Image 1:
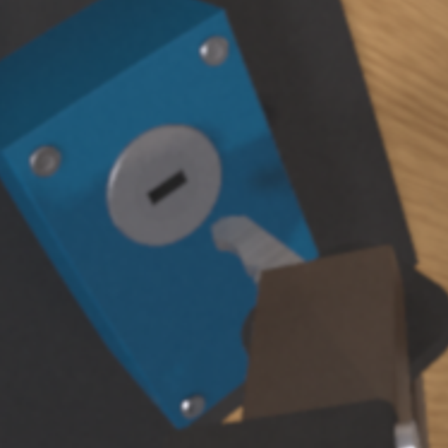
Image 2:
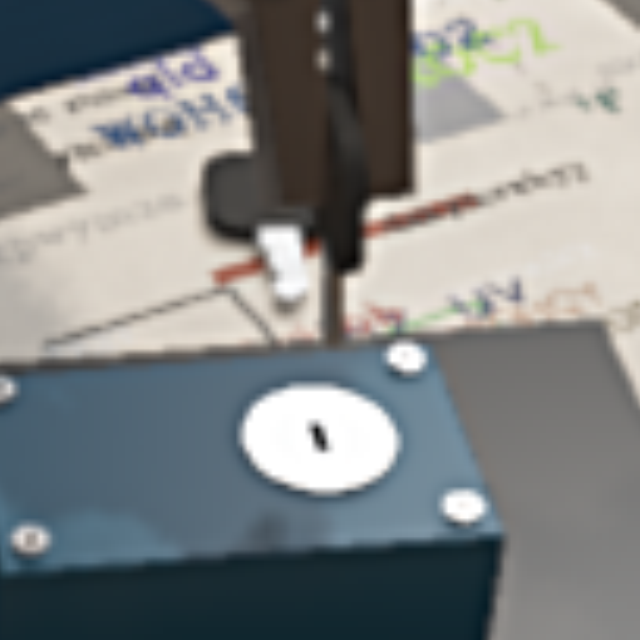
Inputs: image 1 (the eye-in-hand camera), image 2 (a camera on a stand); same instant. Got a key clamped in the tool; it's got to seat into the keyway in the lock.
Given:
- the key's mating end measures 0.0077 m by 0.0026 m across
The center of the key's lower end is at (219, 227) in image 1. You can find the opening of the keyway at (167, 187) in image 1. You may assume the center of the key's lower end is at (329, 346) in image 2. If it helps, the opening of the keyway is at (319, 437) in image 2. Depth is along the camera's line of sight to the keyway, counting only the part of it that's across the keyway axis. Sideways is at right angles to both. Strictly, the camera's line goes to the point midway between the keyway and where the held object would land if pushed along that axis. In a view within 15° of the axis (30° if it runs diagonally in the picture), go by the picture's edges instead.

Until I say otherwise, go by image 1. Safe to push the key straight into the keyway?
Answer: Not yet. Tilt the key's back end 3 deg to the near side, pivoting on its leading end. Then guide it straight in.
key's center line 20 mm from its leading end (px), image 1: (287, 281)
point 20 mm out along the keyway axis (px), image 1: (221, 228)
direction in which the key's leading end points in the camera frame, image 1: [-0.62, -0.39, 0.68]
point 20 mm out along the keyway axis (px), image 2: (328, 344)
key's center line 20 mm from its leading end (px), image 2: (333, 248)
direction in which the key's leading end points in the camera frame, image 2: [0.10, 0.79, 0.60]
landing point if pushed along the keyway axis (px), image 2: (319, 437)
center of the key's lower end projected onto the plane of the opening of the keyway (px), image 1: (167, 186)
